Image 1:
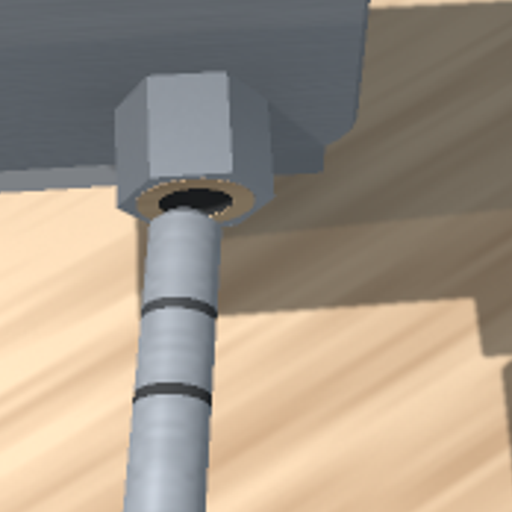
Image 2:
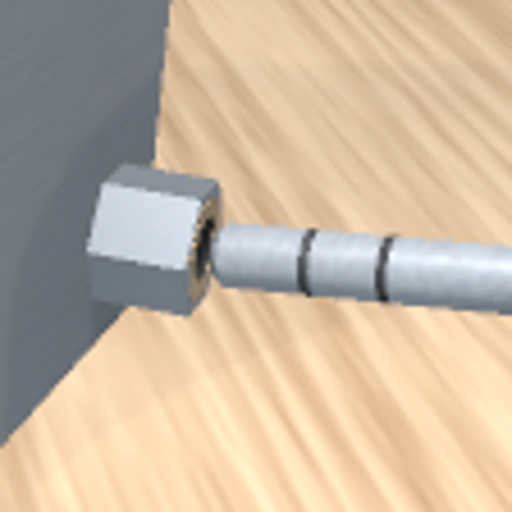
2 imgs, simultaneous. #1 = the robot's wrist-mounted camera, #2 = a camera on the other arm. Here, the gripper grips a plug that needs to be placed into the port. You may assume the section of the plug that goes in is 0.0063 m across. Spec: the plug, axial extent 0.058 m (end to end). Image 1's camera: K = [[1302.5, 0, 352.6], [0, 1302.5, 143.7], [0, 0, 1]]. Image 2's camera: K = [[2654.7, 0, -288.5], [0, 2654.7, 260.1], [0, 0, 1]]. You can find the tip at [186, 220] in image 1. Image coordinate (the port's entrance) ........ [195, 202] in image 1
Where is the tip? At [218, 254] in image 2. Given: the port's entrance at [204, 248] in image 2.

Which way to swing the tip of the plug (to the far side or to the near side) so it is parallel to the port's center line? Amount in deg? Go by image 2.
8 degrees to the near side

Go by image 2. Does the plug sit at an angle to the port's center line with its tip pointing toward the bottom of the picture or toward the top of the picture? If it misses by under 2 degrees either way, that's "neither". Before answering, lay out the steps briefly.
Tip at [218, 254]
20 mm back along its center line: [422, 272]
If it were straight, that would be at [425, 293]
The difference has a component of 19.4 px toward the top of the picture
At about 10.67 px/mm, that's 19.4 / 10.67 = 1.8 mm
Its back end leans asin(1.8 / 20) = 5° that way, so its tip points toward the bottom of the picture
So: down

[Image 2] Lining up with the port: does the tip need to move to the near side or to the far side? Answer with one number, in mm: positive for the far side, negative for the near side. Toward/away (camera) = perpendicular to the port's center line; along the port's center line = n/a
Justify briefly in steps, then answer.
Image 2: tip at [218, 254], port at [204, 248]
Image 1: tip at [186, 220], port at [195, 202]
Let g be the gap along the axis, d the offset away from image 2's camera, and s the offset downward in image 2
s ≈ 0.3 mm
In image 2 it looks 1.4 mm out along the axis: 0.98 g + 0.21 d = 1.4
In image 1 it looks -0.9 mm across the axis (right is positive): 0.95 d - 0.3 s = -0.9
Solving: g = 1.6 mm, d = -0.9 mm
So: +0.9
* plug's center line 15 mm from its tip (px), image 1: [174, 380]
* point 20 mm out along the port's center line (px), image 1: [205, 426]
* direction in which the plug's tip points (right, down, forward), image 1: [0.00, -0.84, 0.54]
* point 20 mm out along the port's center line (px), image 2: [410, 287]
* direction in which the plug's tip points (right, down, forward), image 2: [-0.86, -0.09, 0.51]
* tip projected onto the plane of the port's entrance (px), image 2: [201, 251]
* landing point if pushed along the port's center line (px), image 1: [185, 203]
